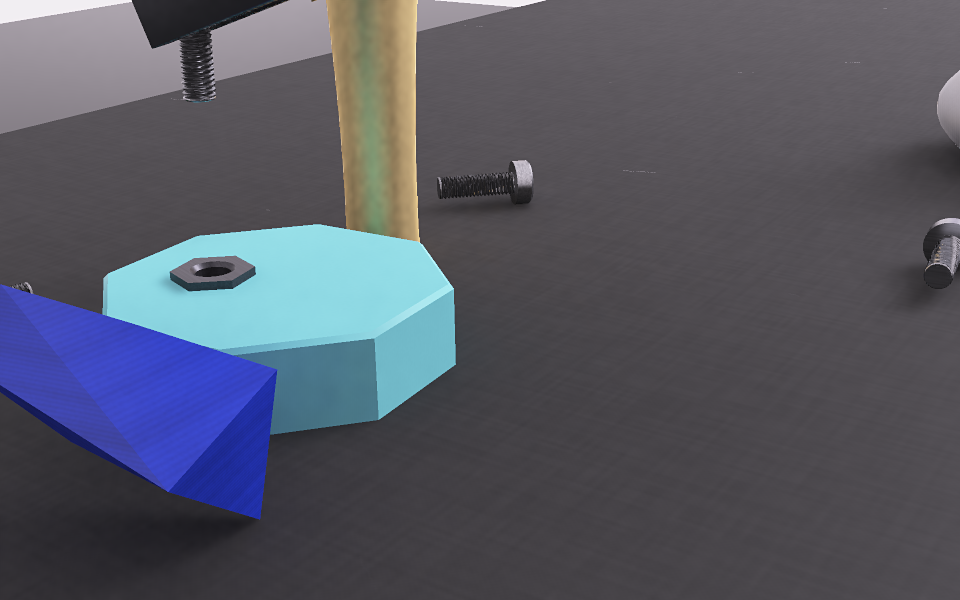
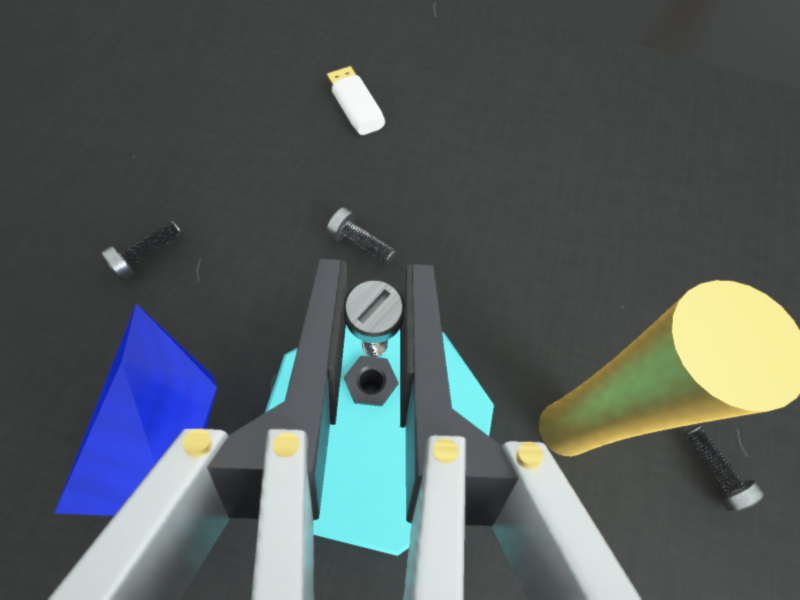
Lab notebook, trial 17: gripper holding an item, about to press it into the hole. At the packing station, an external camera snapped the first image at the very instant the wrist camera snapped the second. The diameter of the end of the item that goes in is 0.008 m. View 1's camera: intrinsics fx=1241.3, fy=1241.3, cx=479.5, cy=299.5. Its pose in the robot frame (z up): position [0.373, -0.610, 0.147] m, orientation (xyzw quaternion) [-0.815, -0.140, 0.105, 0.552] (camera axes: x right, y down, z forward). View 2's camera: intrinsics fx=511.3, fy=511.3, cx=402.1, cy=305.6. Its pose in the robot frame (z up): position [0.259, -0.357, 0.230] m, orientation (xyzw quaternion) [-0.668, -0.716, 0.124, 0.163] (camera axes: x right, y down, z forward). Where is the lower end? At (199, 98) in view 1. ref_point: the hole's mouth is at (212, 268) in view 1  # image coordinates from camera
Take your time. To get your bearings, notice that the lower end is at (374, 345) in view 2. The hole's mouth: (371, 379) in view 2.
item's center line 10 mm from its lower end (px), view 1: (196, 56)
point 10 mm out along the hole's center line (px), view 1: (208, 231)
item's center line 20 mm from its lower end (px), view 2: (374, 323)
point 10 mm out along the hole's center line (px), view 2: (371, 372)
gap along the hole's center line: 43.2 mm
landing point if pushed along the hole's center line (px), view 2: (372, 382)
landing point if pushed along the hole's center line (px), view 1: (216, 268)
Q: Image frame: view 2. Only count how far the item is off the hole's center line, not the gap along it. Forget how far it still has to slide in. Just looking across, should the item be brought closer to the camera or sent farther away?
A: farther away
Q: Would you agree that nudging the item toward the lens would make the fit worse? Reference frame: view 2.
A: Yes
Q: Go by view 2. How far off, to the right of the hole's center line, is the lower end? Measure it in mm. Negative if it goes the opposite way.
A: +0.6
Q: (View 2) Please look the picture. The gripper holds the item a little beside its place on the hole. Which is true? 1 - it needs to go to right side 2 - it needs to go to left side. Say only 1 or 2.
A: 2
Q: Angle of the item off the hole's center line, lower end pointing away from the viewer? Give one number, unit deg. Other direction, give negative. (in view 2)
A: +2.1
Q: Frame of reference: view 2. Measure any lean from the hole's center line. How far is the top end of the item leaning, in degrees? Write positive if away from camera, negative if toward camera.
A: -2.1°
